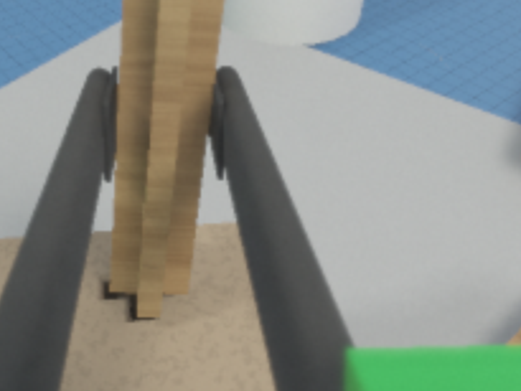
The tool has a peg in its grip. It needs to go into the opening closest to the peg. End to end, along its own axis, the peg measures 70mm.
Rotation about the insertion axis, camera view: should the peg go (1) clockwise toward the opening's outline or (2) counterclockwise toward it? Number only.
2

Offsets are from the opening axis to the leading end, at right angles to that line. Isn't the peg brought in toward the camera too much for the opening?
Yes

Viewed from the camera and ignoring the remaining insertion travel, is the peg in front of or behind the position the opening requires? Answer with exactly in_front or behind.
in_front

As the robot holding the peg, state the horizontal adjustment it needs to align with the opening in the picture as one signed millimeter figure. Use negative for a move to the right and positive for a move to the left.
+2 mm

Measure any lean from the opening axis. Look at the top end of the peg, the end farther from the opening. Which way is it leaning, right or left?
Right

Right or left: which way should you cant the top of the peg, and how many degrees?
Left, 5 degrees

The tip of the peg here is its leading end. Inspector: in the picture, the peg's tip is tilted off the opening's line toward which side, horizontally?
Left
